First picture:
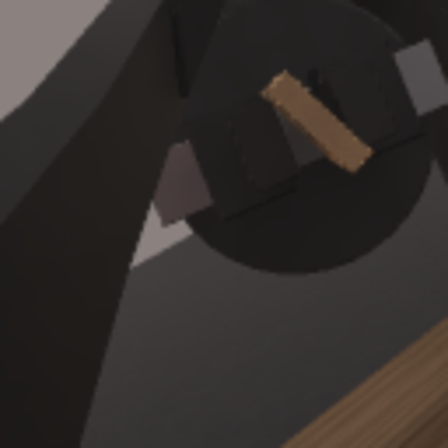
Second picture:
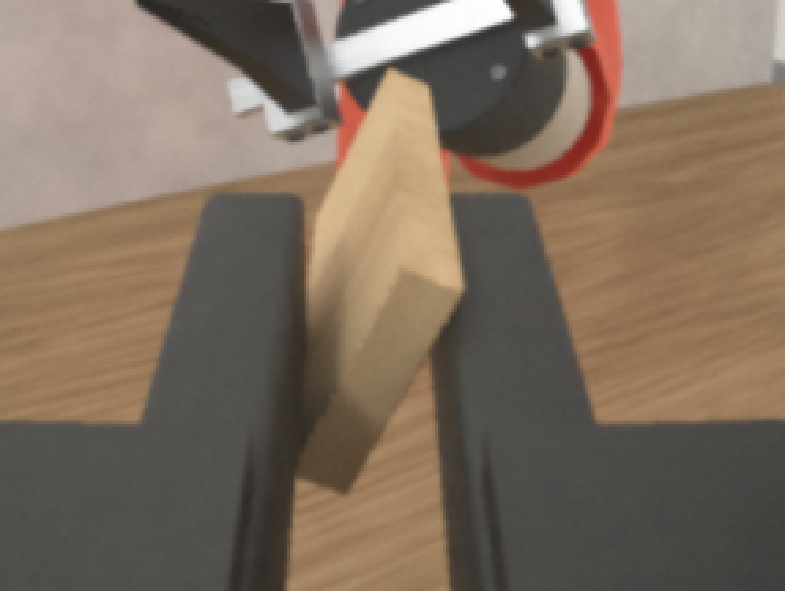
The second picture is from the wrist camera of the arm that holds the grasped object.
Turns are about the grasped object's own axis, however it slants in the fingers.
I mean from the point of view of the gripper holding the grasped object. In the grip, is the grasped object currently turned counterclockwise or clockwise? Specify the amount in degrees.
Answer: Clockwise, 25 deg

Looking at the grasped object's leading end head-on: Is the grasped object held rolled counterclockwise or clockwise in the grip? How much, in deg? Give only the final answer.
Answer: Counterclockwise, 25 deg

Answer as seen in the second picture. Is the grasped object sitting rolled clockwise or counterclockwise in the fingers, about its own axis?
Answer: Clockwise

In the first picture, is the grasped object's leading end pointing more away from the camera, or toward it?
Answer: Toward
